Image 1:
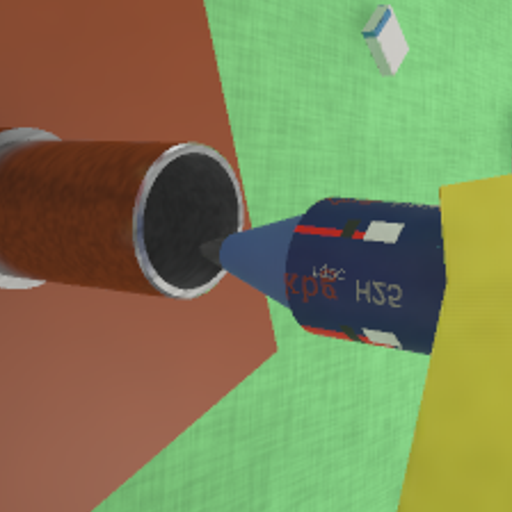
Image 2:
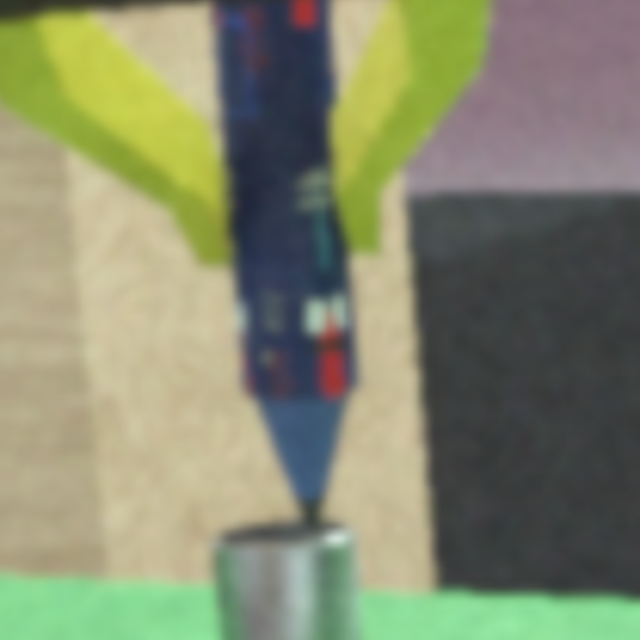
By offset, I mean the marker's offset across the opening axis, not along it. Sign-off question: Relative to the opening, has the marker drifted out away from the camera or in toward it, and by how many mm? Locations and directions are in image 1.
Out away from the camera, 2.6 mm
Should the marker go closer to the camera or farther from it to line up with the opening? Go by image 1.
Closer
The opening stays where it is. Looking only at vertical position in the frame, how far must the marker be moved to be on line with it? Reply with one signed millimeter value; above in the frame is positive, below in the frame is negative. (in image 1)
+4.1 mm
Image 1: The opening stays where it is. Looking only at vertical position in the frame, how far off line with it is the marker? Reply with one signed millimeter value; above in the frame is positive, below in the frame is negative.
-4.1 mm
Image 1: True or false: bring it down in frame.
False
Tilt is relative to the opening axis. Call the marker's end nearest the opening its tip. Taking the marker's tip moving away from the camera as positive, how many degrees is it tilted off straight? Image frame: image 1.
2°
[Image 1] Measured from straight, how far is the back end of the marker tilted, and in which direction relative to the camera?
2°, toward the camera
